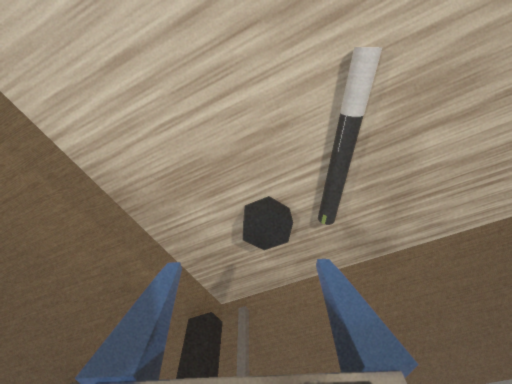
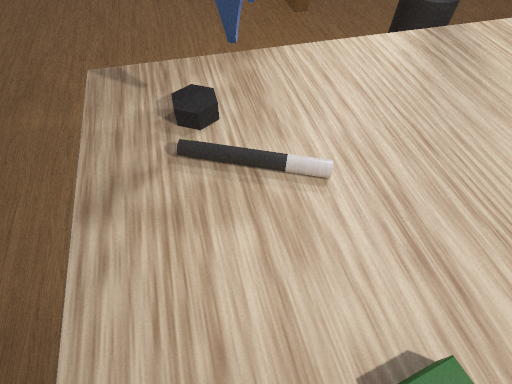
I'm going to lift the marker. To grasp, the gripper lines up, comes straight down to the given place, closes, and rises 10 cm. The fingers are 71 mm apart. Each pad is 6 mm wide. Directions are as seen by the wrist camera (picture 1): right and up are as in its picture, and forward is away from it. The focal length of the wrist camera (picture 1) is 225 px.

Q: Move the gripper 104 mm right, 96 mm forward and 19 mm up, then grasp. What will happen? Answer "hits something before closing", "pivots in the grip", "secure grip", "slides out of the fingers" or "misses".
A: hits something before closing

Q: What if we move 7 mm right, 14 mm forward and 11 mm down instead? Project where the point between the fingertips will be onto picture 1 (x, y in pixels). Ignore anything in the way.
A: [262, 275]

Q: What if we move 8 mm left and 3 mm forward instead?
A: [233, 261]
